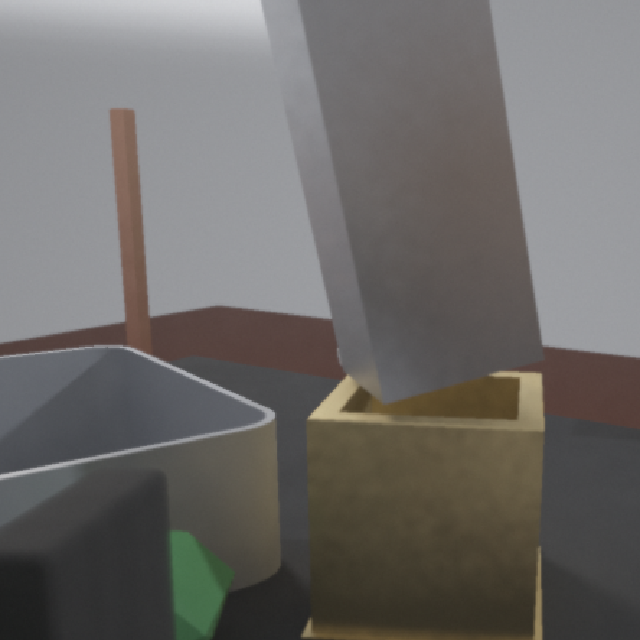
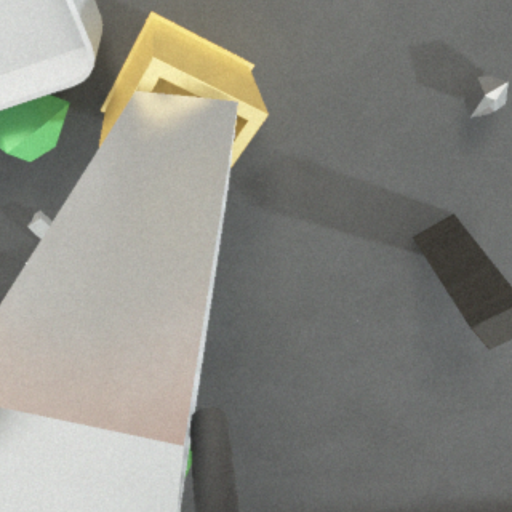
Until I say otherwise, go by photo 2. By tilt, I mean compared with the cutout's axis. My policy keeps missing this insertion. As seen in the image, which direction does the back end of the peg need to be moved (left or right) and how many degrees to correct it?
Right, 11 degrees

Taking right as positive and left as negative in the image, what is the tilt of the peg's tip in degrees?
11°

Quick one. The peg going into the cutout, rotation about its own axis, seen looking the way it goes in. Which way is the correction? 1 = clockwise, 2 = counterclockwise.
1

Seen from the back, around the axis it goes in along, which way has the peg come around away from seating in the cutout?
Counterclockwise

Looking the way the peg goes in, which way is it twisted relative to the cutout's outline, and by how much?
Counterclockwise, 26°

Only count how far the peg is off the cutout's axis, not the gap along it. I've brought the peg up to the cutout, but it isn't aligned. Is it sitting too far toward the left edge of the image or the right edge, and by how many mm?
The right edge, 1.1 mm

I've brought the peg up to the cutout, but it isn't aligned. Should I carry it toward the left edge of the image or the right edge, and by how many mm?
The left edge, 1.1 mm

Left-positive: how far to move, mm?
1.1 mm

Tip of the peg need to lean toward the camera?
Yes

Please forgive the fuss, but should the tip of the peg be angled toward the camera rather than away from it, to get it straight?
Yes

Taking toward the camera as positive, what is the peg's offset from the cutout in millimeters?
1.9 mm

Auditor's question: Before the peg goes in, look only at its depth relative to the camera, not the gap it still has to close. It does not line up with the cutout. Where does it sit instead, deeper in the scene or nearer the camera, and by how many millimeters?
Nearer the camera, 1.9 mm
